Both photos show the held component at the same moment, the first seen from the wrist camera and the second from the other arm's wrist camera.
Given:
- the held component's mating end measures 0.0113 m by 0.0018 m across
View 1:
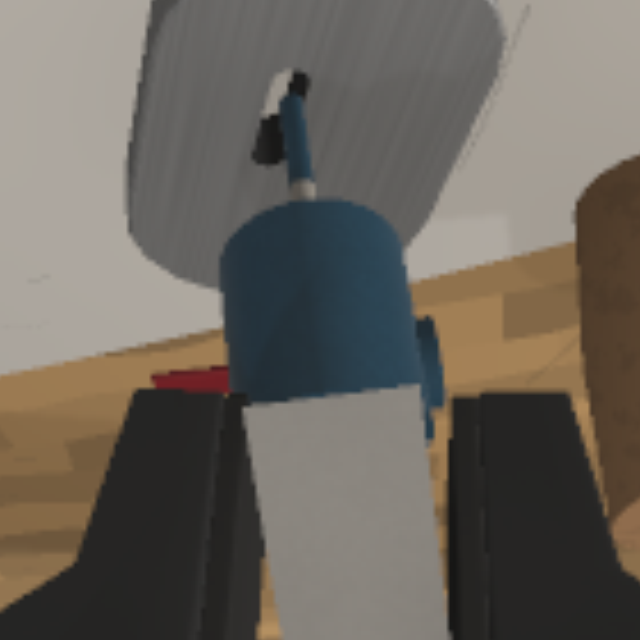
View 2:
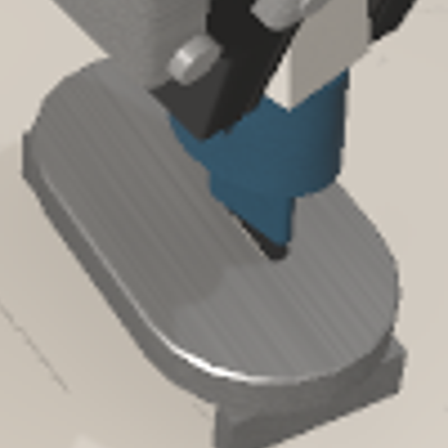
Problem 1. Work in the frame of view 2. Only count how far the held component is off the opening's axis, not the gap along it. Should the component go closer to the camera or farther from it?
Farther

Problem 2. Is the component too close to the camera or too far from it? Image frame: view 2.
Too close

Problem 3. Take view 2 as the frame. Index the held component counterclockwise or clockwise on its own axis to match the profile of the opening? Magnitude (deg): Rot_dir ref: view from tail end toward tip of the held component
clockwise, 15 degrees
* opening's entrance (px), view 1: (279, 120)
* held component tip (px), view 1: (294, 133)
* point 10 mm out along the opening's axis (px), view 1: (289, 222)
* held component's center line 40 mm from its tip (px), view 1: (363, 632)
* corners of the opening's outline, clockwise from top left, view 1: (275, 69), (313, 72), (283, 166), (249, 164)
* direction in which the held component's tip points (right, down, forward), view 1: [-0.15, -0.79, 0.59]
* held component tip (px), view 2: (250, 215)
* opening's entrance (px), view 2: (250, 219)
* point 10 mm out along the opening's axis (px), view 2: (259, 155)
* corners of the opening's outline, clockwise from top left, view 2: (208, 184), (232, 175), (294, 254), (269, 264)
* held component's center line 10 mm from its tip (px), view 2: (253, 149)
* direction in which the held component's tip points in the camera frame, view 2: [0.09, 0.71, 0.69]
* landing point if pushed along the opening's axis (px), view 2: (248, 228)
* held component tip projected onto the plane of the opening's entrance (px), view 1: (292, 113)
